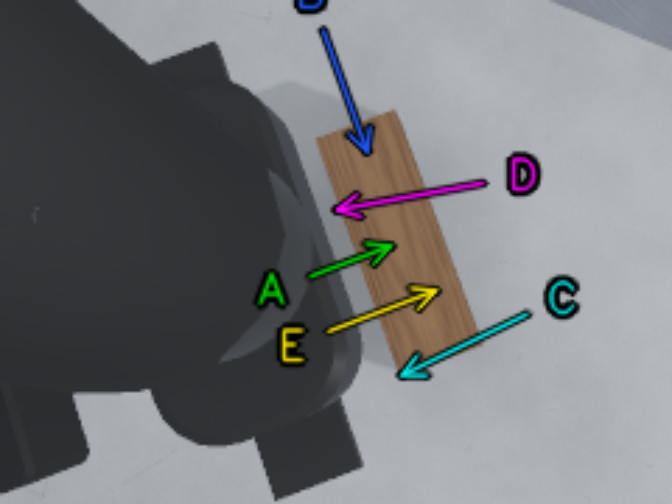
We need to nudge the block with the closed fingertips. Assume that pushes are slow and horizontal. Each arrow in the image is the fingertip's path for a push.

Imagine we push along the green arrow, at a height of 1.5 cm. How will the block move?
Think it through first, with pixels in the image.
The push goes from (309, 276) to (390, 246).
In the image, it goes mostly right.
The center of mass is at (400, 242).
The push's line passes through the center of mass.
Pushing right, through the center of mass, slides it with almost no turn.
Answer: It slides along with almost no turn.
